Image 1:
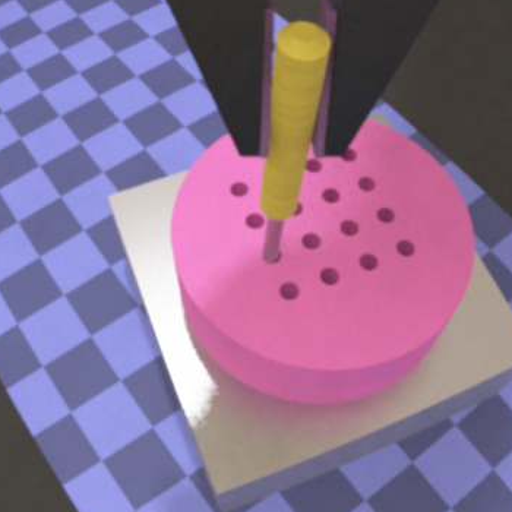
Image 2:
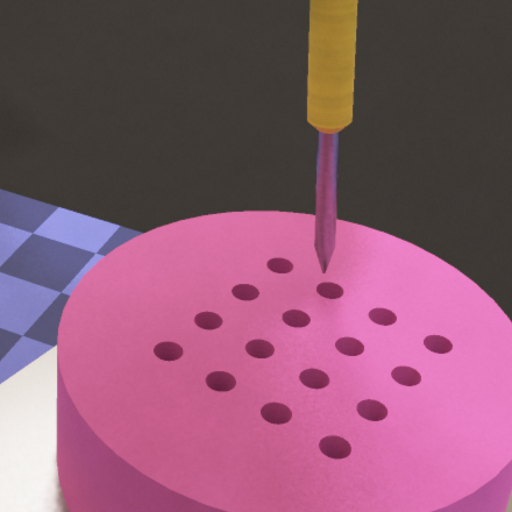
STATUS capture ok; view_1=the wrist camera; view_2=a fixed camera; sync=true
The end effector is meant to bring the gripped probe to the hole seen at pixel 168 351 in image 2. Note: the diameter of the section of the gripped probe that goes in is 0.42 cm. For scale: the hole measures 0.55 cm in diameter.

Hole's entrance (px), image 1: (405, 248)
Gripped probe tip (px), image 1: (268, 264)
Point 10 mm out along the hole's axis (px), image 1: (413, 228)
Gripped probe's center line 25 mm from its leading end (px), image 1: (275, 222)
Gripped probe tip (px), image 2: (323, 272)
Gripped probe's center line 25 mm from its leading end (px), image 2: (327, 162)
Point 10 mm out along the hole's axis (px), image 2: (171, 308)
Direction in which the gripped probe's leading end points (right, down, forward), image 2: [0.03, 0.89, 0.46]
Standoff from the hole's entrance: 0.0015 m
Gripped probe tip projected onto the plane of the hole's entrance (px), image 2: (322, 278)
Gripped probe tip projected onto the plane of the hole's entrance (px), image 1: (268, 266)
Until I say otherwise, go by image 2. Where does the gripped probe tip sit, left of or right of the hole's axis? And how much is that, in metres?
0.0279 m right
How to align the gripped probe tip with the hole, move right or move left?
Left
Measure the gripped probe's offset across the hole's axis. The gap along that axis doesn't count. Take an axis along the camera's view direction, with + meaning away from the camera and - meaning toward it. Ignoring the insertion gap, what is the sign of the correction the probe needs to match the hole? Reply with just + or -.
-
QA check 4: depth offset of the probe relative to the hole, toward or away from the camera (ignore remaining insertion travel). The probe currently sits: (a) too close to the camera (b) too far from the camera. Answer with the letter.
b
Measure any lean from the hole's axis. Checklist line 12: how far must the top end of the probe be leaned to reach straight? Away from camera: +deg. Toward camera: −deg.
-4°
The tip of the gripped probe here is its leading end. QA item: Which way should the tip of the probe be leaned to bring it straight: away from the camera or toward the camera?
The tip should be leaned 4° away from the camera.
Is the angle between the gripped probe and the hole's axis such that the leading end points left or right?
Right
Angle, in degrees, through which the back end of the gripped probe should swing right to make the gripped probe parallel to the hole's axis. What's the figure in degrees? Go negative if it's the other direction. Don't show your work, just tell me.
5
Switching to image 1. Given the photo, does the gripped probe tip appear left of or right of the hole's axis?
Left
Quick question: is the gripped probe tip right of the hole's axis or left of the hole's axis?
Left
